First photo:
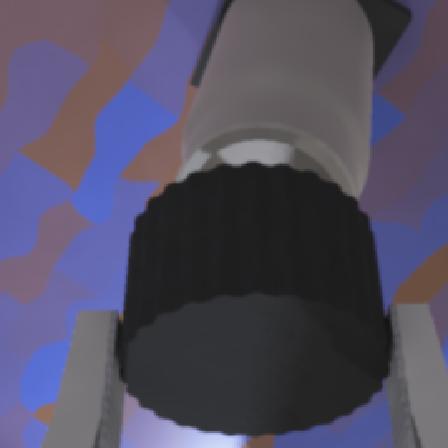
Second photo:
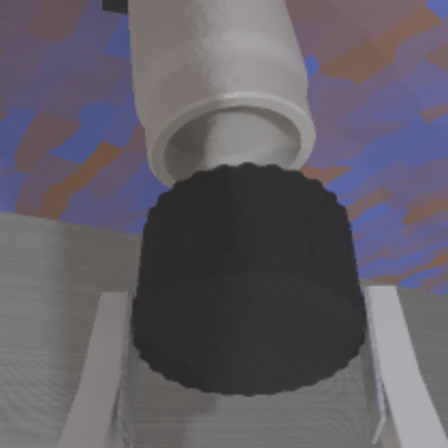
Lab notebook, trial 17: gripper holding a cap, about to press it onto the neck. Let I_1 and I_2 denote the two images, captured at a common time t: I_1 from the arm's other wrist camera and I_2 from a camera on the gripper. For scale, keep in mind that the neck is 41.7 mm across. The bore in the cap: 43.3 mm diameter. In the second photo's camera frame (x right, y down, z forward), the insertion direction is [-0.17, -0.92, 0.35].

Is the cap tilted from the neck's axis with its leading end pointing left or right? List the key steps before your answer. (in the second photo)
Leading end at (247, 239)
20 mm back along its center line: (248, 309)
If it were straight, that would be at (261, 316)
The difference has a component of 11.1 px left
At about 4.58 px/mm, that's 11.1 / 4.58 = 2.4 mm
Its tail end leans asin(2.4 / 20) = 7° that way, so its leading end points right
Answer: Right

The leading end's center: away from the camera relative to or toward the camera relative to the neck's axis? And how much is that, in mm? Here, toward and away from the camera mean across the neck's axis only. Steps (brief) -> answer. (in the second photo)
The second photo: leading end at (247, 239), neck at (233, 152)
The first photo: leading end at (252, 253), neck at (265, 208)
Let g be the gap along the axis, d the offset away from the second photo's camera, and s the offset to the right in the second photo
s ≈ -0.5 mm
In the second photo it looks 20.5 mm out along the axis: 0.79 g + 0.61 d = 20.5
In the first photo it looks 9.1 mm out along the axis: 0.58 g - 0.79 d + 0.2 s = 9.1
Solving: g = 22.3 mm, d = 4.7 mm
Answer: Away, 4.7 mm

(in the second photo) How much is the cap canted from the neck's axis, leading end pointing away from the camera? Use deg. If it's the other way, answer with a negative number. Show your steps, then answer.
If it were straight, the cap would be seen about 60° from end-on
It's seen about 49° from end-on
Its tail end leans 60 - 49 = 11° toward the camera, so its leading end points away from the camera
Answer: 11
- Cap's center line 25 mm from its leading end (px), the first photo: (255, 358)
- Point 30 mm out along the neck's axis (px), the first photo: (248, 297)
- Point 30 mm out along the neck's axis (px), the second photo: (252, 258)
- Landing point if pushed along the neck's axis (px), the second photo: (233, 164)
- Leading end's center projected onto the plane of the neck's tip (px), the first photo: (265, 190)

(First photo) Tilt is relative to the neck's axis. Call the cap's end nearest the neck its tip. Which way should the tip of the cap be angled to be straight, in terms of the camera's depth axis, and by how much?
Away from the camera, 9°

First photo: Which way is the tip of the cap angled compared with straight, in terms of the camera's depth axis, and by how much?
Toward the camera, 9°

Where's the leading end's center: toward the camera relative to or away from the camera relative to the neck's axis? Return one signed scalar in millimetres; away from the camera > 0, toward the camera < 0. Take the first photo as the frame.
-4.7

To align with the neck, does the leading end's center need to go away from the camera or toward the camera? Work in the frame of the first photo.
Away
